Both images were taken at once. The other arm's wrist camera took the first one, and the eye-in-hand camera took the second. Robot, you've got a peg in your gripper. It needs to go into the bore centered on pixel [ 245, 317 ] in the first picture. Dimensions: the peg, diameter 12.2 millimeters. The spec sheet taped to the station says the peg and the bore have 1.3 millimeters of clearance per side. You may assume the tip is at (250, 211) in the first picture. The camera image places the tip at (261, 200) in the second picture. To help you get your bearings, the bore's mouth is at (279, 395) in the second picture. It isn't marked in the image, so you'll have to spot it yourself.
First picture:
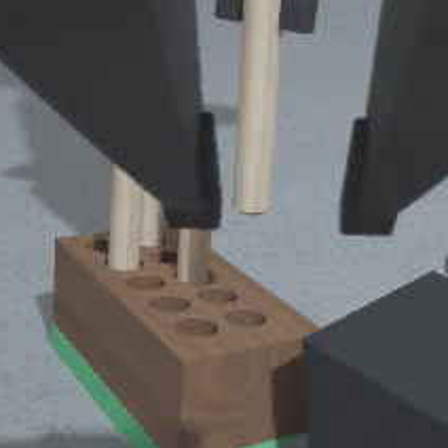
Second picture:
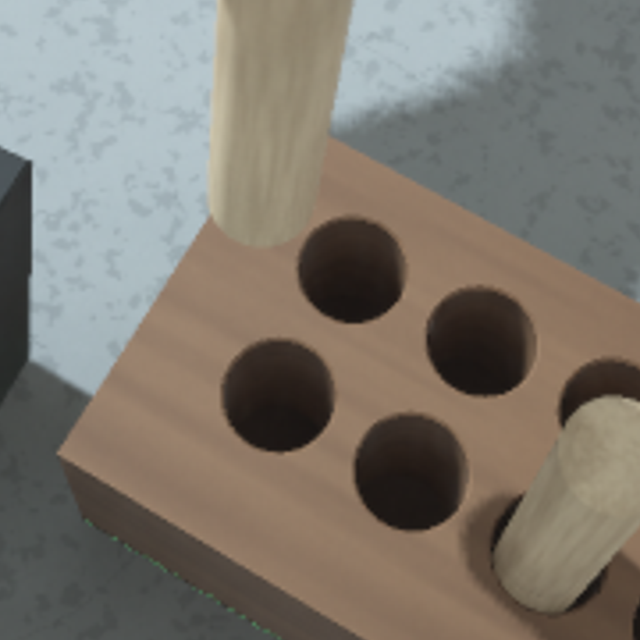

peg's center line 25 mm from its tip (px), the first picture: (255, 136)
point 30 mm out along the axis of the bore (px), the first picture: (254, 238)
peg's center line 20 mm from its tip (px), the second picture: (269, 128)
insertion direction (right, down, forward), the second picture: [-0.03, 0.49, 0.87]
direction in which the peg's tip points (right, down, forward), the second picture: [-0.08, 0.50, 0.86]
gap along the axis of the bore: 43.3 mm
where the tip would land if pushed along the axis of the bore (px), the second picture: (260, 318)
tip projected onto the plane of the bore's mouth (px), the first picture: (238, 329)
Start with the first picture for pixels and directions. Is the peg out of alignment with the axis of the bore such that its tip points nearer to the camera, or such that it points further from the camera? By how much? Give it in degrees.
1° nearer
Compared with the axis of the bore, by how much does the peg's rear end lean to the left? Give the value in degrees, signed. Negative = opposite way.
2
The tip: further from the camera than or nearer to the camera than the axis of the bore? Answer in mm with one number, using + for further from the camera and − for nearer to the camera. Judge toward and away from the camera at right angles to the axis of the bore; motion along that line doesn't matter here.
-10.5
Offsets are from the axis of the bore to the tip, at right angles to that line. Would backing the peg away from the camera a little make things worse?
No
